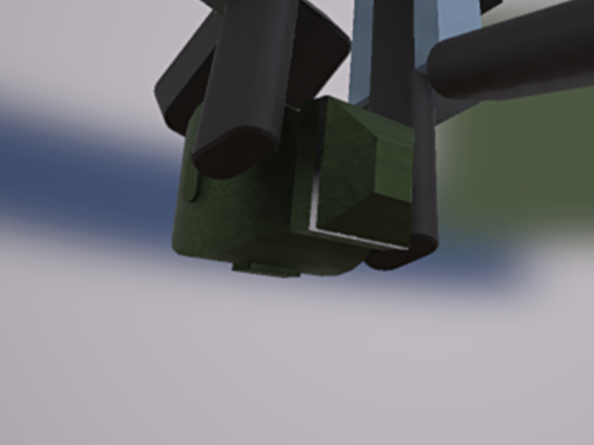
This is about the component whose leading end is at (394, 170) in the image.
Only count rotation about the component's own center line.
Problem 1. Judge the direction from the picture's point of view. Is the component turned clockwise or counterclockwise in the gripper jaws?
Counterclockwise
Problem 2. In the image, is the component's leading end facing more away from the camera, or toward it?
Toward
